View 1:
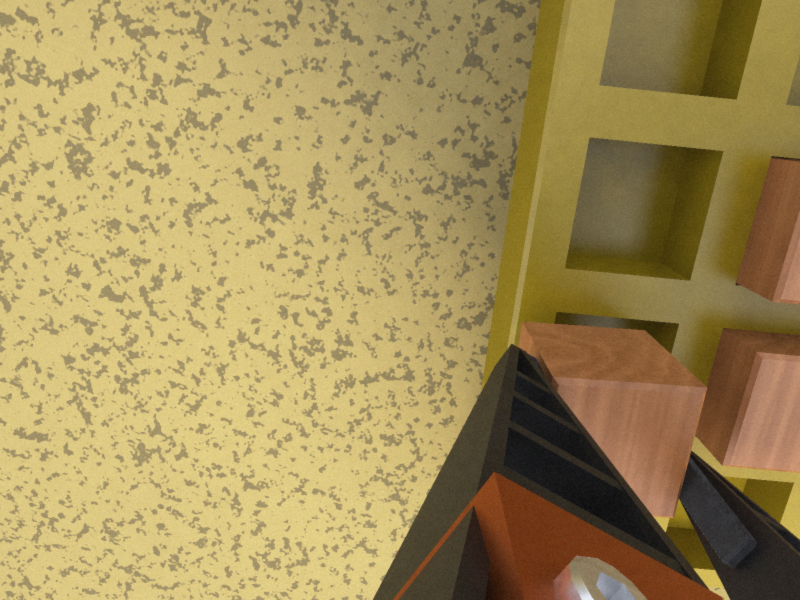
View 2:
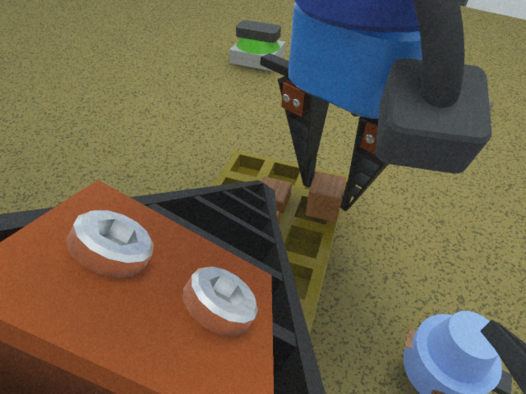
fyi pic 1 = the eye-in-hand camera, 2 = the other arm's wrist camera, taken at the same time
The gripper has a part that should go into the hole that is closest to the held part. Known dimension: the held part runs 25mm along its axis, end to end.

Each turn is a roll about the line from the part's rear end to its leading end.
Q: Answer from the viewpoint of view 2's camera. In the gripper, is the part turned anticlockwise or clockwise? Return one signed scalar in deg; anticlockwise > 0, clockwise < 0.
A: 28

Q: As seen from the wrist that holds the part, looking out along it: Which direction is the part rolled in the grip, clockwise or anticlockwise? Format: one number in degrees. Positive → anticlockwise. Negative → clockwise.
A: 28

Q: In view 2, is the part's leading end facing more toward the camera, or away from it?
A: away
